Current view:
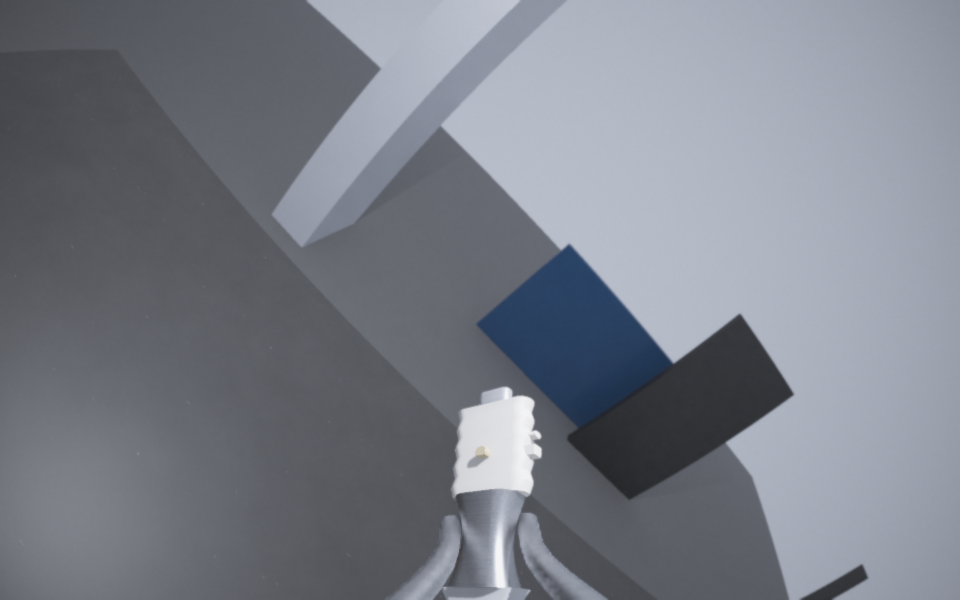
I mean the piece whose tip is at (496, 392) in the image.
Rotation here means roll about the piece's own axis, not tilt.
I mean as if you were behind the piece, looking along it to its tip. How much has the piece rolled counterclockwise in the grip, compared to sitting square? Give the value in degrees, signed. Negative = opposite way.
31.2

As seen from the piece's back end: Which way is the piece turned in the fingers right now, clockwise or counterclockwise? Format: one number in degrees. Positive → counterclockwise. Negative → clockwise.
31.2

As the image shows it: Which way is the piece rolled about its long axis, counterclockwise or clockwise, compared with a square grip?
Counterclockwise

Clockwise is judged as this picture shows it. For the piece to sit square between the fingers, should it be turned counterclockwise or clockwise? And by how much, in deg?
Clockwise, 31.2°
